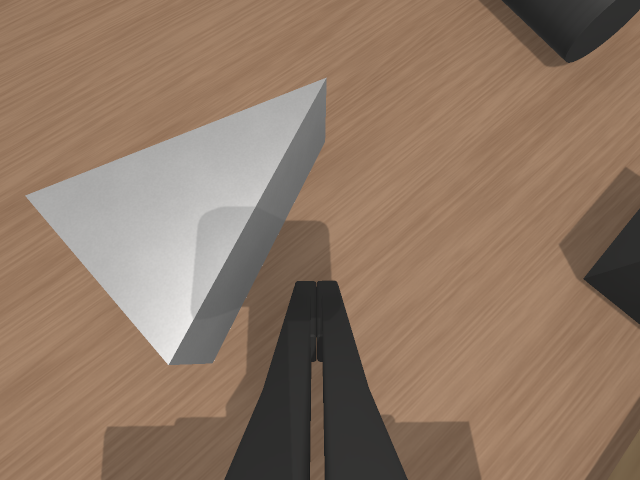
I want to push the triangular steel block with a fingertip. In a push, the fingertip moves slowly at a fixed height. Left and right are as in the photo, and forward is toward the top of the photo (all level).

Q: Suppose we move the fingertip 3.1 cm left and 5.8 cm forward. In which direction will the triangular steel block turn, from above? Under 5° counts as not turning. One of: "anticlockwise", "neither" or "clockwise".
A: anticlockwise

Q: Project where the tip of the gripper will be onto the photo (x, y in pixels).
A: (248, 167)
